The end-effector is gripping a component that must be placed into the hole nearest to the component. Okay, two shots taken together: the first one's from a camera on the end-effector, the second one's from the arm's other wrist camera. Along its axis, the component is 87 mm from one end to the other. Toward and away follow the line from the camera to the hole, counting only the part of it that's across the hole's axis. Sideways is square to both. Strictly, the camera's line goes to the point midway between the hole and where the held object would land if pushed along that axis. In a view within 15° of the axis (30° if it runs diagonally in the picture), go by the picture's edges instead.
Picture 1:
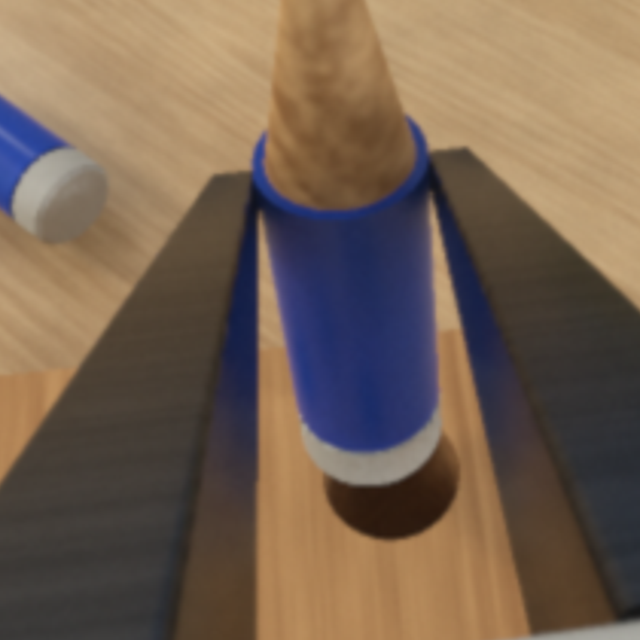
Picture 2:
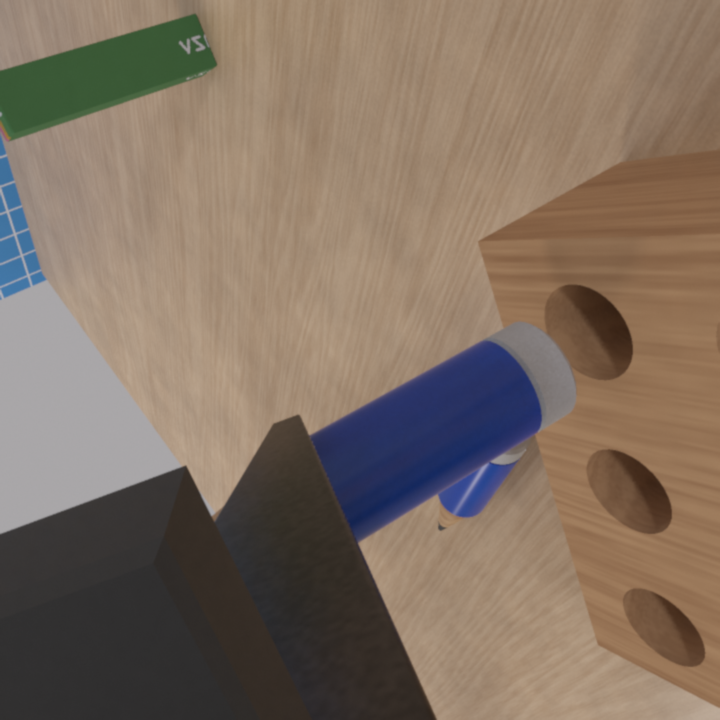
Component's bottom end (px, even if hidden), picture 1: (372, 427)
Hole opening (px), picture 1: (391, 472)
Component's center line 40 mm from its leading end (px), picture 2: (355, 475)
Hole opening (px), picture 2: (586, 333)

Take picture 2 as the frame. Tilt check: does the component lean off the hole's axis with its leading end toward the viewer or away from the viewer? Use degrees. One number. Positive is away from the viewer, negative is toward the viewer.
-8

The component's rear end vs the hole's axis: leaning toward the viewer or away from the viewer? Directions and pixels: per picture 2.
Away
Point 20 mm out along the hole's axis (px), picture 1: (386, 411)
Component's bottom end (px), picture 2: (542, 366)
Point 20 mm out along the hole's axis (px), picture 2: (512, 385)
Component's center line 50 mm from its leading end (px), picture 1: (341, 165)
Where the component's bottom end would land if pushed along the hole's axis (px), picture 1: (375, 456)

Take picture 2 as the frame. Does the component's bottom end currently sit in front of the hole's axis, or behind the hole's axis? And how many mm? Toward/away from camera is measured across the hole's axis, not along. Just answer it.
Behind, 3.3 mm

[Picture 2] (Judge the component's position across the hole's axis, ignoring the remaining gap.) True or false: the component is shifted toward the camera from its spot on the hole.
False
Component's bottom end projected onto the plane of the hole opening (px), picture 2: (577, 342)
